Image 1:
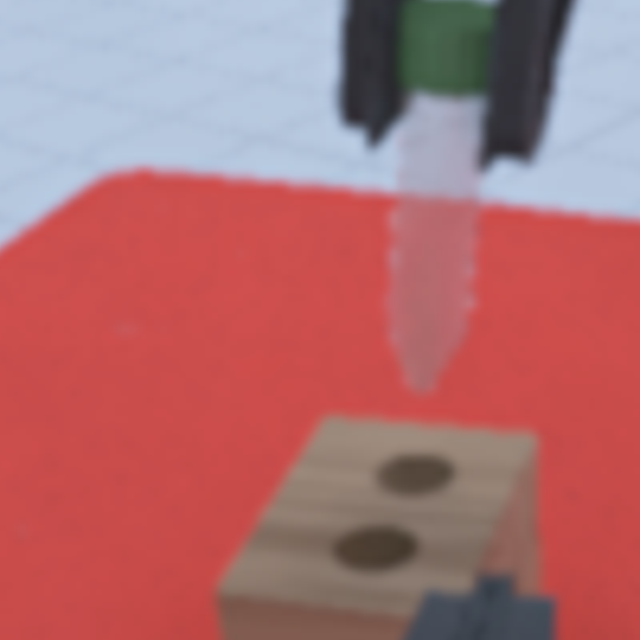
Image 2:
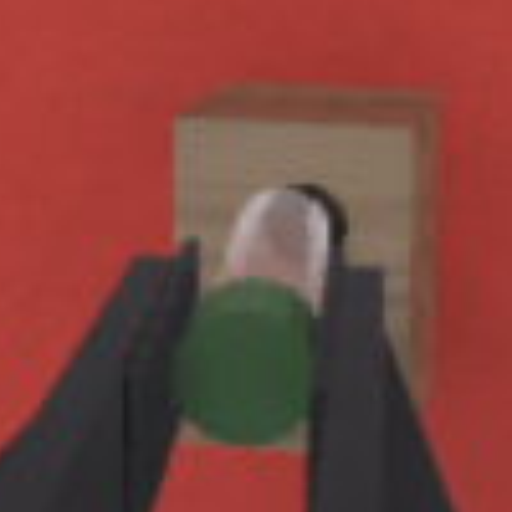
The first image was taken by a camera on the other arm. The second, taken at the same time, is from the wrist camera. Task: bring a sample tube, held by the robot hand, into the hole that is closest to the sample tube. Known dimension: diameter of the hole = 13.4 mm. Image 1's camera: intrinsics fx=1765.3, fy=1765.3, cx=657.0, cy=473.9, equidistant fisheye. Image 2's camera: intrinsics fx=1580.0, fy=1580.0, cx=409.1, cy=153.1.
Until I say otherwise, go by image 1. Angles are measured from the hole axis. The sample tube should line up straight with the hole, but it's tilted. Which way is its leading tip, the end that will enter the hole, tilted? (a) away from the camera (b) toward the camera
a
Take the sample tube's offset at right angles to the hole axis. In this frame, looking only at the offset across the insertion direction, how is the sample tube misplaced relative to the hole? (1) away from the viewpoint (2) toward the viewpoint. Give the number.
1
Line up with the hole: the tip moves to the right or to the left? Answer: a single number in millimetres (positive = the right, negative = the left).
-1.9
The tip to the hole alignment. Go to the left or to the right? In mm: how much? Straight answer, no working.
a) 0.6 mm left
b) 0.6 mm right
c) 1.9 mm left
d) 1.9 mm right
c
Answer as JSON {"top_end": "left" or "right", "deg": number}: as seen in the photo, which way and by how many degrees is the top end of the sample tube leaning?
{"top_end": "right", "deg": 7}
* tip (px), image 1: (421,388)
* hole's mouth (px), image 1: (415,474)
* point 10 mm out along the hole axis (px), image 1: (411,420)
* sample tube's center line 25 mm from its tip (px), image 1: (433,251)
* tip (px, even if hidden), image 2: (288,209)
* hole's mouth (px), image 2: (305,224)
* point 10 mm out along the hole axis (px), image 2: (291,242)
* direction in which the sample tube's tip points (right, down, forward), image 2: [0.00, -0.25, 0.97]
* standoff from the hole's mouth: 12.8 mm
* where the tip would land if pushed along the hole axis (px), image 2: (306,188)
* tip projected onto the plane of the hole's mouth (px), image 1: (425,456)
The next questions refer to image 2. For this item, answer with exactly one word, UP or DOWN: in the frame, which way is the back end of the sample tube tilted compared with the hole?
DOWN
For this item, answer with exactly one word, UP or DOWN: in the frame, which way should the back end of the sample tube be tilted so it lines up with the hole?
UP
